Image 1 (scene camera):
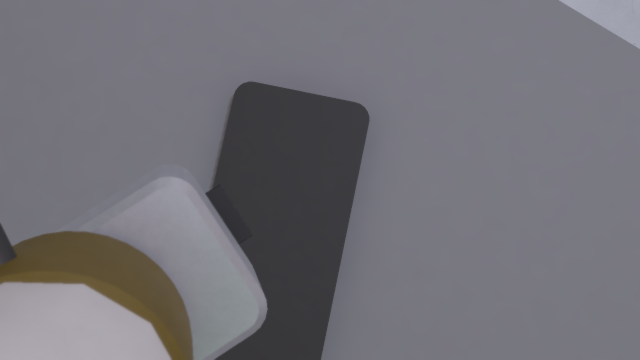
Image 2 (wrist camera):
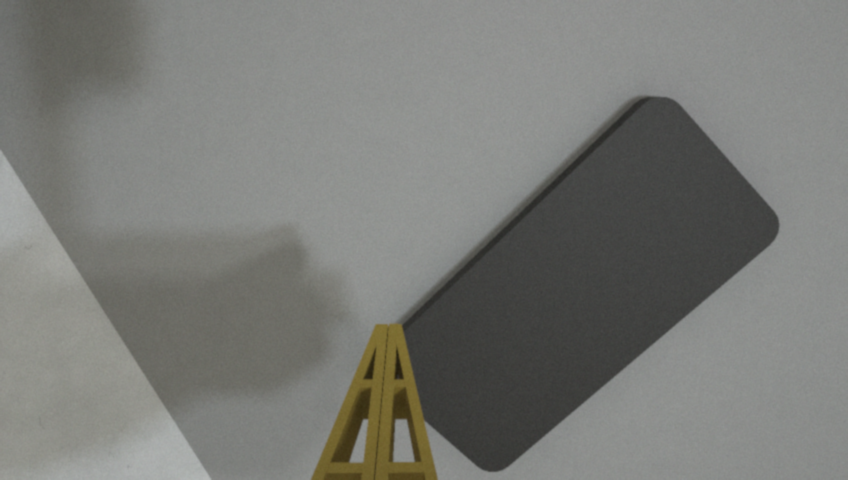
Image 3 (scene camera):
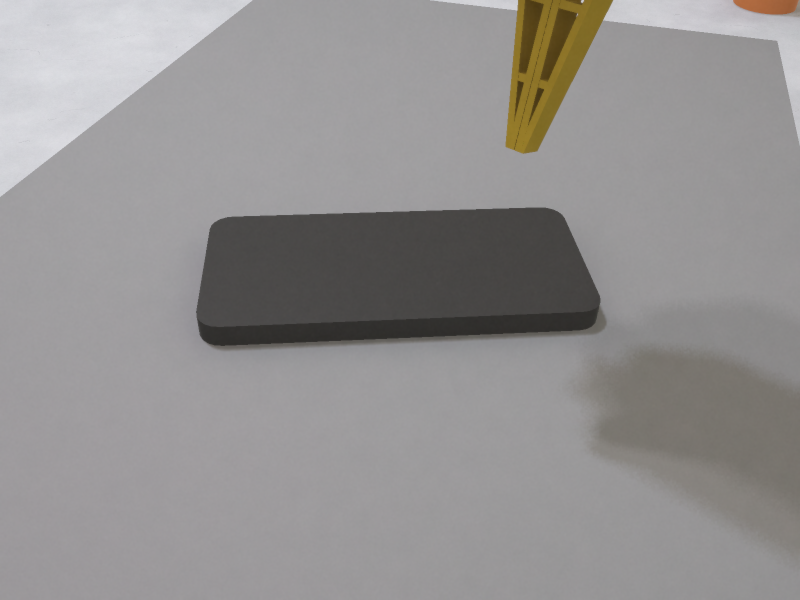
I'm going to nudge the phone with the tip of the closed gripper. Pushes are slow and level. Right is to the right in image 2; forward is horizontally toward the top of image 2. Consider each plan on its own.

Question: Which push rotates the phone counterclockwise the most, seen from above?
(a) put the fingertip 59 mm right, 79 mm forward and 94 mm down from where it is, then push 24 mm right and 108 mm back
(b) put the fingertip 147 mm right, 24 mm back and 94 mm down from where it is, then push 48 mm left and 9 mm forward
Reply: (b)
